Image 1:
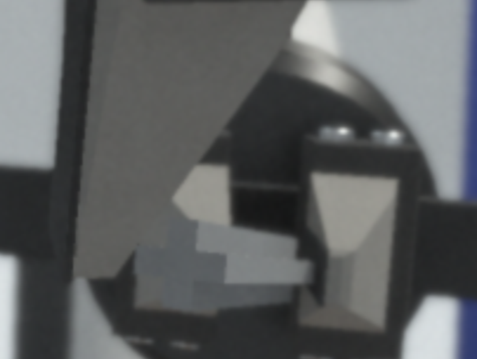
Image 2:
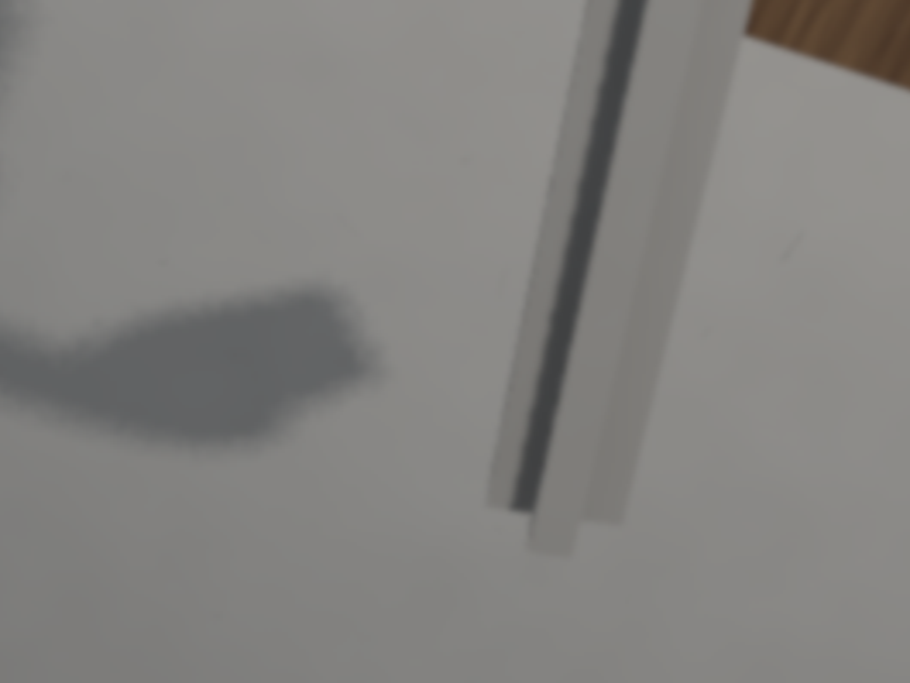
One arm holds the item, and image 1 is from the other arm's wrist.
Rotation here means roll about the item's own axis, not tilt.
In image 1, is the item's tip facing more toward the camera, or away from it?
toward
